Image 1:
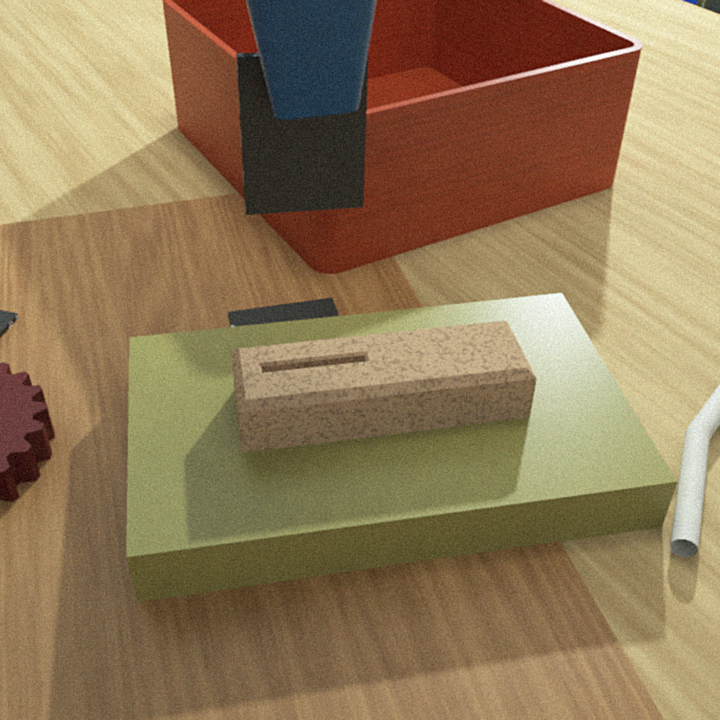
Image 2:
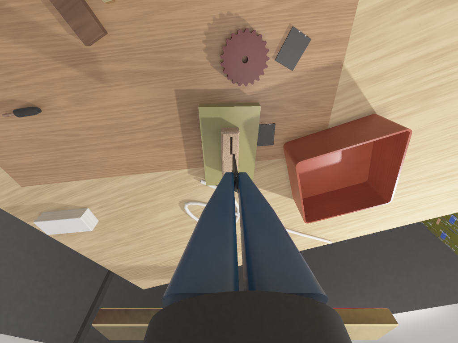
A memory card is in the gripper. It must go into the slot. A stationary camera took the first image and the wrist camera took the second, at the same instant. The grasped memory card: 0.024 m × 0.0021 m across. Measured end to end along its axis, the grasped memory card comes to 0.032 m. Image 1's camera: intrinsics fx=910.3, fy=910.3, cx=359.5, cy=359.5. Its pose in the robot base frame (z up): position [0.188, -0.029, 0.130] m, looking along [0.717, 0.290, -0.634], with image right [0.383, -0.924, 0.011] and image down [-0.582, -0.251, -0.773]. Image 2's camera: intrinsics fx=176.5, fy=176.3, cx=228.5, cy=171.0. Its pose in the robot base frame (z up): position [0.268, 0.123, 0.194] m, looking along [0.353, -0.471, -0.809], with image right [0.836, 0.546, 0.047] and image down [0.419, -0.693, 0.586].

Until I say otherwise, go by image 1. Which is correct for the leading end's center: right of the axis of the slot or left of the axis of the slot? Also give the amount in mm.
1.0 mm left
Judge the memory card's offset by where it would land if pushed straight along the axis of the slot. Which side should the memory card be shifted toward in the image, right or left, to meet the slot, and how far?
Right, 1.0 mm
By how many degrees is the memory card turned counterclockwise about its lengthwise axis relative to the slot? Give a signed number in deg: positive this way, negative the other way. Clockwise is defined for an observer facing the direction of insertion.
0.0
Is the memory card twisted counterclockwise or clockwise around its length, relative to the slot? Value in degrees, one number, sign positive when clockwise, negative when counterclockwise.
0.0
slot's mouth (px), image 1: [313, 361]
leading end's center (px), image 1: [304, 209]
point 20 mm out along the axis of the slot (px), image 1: [311, 291]
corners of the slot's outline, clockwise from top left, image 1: [260, 364], [364, 353], [366, 359], [261, 371]
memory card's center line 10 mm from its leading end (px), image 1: [304, 163]
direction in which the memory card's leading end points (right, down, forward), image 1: [-0.03, 0.79, 0.62]
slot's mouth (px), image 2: [231, 146]
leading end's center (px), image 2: [233, 163]
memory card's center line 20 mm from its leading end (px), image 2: [235, 174]
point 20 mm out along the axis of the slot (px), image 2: [232, 154]
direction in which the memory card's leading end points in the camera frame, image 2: [-0.07, -0.60, 0.80]
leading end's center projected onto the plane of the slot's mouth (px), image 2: [231, 145]
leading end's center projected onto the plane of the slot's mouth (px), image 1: [309, 362]
